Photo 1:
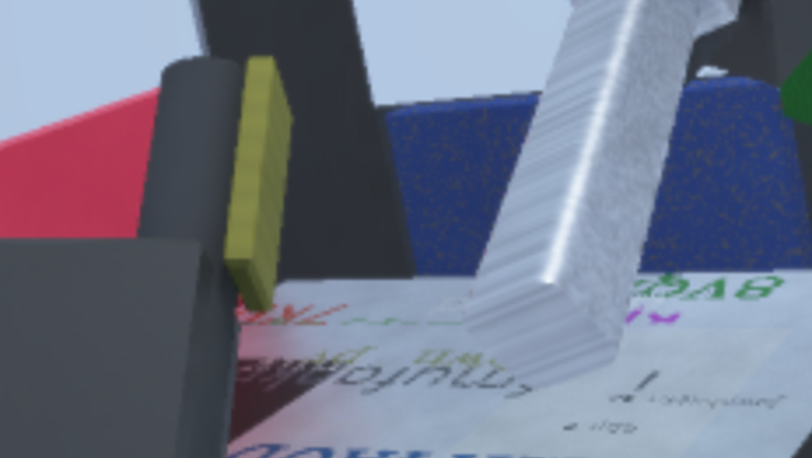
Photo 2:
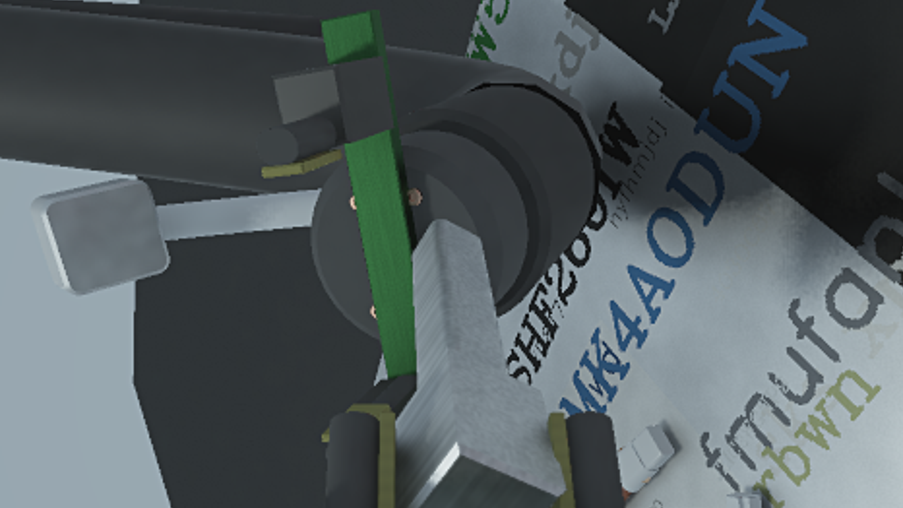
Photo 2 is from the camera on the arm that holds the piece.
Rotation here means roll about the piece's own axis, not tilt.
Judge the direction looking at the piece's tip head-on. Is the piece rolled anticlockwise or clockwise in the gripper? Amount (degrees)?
Anticlockwise, 29°
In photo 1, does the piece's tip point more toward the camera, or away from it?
Toward
